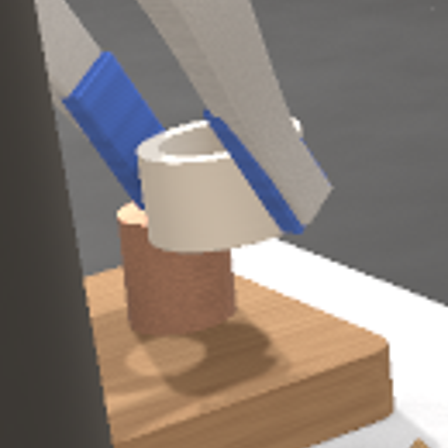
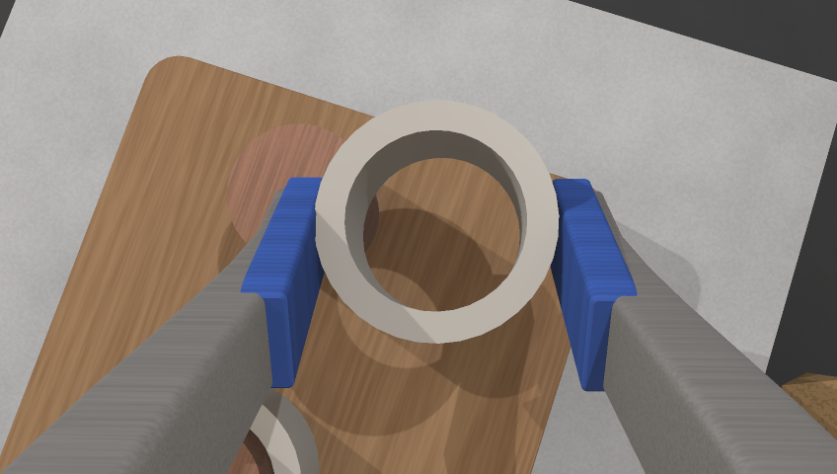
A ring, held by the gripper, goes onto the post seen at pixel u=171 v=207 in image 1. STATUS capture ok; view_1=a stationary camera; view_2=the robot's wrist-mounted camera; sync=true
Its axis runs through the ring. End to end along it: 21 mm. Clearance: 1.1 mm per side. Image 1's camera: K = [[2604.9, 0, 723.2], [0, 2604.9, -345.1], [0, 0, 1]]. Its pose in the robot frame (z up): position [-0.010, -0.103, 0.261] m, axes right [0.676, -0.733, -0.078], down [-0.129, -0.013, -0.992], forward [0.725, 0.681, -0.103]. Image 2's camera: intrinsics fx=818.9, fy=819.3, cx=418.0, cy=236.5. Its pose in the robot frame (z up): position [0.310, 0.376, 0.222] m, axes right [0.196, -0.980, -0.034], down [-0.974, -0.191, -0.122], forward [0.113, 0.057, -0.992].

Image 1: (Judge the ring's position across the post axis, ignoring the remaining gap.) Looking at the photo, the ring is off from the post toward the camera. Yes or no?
Yes
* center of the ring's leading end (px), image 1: (230, 225)
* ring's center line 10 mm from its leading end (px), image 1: (225, 182)
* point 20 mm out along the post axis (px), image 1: (163, 124)
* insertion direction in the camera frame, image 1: [0.08, 0.99, 0.10]
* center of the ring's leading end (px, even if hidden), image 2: (440, 235)
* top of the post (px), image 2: (296, 192)
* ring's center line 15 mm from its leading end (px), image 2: (436, 224)
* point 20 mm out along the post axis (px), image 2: (273, 169)
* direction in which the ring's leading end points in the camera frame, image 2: [0.07, 0.11, 0.99]
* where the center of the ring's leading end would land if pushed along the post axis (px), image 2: (440, 235)
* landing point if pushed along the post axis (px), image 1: (231, 229)
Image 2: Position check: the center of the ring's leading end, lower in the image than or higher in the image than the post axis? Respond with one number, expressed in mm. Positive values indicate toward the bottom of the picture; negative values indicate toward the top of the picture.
8
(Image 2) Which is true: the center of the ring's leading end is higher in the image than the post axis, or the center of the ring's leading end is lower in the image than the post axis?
lower
